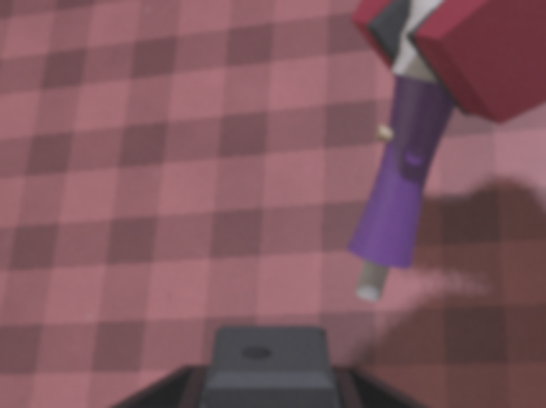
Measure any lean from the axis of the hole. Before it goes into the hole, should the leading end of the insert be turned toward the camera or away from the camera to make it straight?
away
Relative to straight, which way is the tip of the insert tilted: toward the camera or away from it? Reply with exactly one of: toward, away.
toward
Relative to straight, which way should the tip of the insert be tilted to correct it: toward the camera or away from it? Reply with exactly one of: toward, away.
away
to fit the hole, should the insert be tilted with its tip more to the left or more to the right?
right
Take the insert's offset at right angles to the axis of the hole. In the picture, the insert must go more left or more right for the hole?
More left
